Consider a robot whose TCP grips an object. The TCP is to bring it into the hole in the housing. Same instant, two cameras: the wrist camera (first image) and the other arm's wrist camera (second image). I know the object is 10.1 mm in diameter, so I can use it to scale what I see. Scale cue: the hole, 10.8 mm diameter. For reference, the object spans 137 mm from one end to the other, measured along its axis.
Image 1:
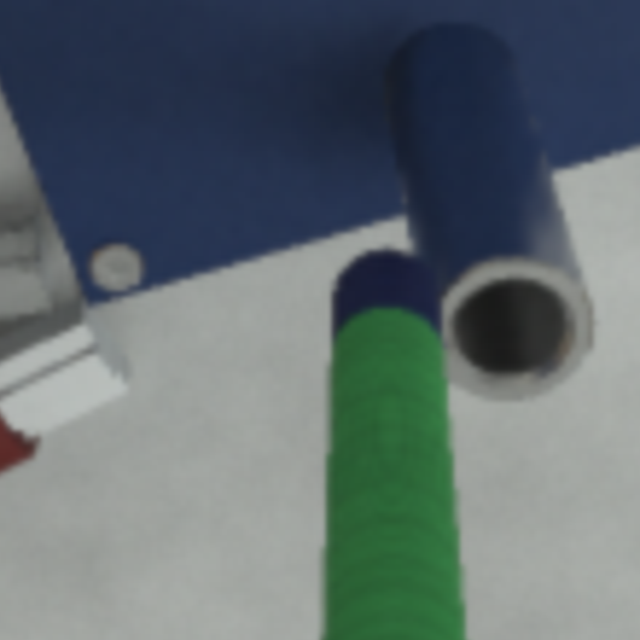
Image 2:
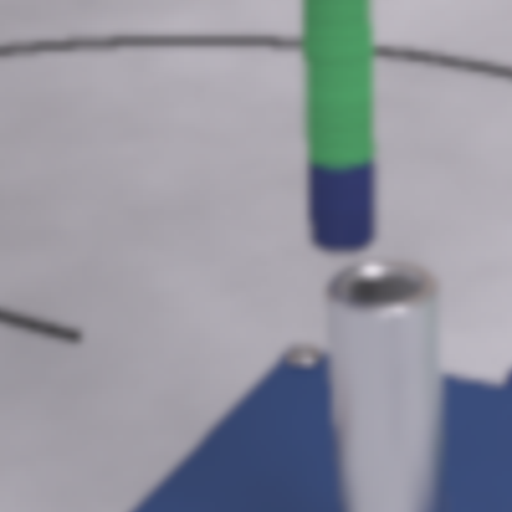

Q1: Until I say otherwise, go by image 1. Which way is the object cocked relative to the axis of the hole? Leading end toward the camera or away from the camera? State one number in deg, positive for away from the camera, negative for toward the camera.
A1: +8
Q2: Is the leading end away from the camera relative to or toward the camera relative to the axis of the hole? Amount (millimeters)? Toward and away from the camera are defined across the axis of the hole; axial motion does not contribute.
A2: Toward, 7.4 mm
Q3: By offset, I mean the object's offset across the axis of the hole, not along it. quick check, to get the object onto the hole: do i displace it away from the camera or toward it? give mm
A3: away from the camera, 7.4 mm
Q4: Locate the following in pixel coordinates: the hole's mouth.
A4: [511, 333]
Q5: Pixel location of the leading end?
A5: [386, 293]
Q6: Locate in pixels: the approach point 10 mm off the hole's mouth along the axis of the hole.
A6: [525, 393]
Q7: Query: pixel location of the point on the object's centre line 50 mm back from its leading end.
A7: [392, 592]
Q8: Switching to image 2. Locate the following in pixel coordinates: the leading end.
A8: [343, 244]
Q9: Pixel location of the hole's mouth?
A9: [381, 284]
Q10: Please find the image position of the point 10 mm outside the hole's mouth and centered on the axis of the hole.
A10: [378, 222]
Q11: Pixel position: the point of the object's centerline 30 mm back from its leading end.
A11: [337, 46]
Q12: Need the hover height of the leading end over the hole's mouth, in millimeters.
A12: 0.7 mm
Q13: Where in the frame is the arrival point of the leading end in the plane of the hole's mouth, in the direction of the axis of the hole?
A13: [343, 249]
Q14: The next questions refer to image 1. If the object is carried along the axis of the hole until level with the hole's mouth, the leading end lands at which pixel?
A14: [385, 289]
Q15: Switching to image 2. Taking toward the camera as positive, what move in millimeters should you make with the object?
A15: 12.1 mm
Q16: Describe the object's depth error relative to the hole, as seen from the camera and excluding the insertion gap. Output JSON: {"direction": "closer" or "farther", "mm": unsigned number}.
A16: {"direction": "farther", "mm": 12.1}
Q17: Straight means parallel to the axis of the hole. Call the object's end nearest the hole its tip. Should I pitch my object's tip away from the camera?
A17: Yes.
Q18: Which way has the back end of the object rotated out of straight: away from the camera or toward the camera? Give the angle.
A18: Away from the camera, 8°
